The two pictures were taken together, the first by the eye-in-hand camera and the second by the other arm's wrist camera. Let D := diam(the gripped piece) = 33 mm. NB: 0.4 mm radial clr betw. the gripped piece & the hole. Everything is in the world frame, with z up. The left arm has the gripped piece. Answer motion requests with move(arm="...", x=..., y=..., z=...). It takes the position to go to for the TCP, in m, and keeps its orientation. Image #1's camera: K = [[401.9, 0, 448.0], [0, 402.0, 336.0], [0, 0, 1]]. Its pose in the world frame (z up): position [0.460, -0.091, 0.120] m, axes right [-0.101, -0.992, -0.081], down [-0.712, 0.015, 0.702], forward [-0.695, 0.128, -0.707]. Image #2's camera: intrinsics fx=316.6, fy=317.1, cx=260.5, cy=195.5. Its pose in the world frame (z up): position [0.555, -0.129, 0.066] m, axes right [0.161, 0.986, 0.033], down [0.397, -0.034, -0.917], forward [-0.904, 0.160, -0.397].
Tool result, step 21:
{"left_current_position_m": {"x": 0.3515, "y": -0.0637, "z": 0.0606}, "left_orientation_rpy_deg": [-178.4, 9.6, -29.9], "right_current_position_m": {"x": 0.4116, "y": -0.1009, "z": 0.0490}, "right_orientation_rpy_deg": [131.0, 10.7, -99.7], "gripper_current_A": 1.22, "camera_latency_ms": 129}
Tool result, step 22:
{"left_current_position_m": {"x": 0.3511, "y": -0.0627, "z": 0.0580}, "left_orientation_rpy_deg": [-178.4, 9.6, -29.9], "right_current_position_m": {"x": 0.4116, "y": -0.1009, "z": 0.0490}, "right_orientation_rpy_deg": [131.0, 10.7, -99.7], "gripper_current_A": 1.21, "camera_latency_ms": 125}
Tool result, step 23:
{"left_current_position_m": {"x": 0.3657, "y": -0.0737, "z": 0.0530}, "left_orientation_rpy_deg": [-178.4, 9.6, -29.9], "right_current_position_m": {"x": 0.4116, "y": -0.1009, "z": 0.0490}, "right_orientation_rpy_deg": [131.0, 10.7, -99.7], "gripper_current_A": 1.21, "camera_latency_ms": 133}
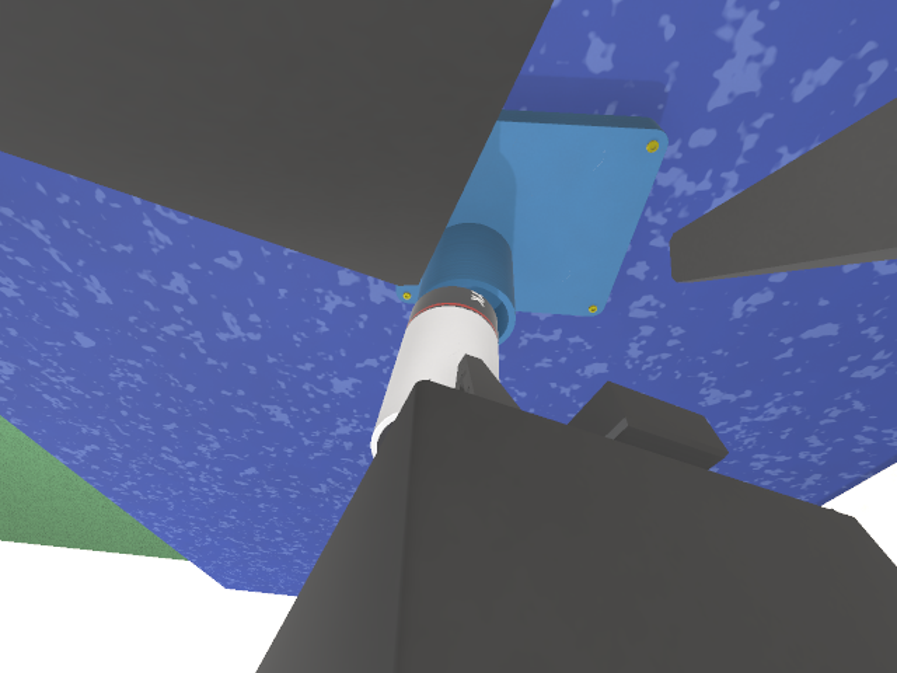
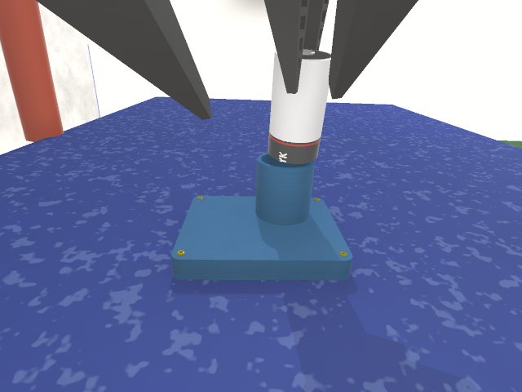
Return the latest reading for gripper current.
1.21 A

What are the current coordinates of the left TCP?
{"x": 0.3657, "y": -0.0737, "z": 0.0530}
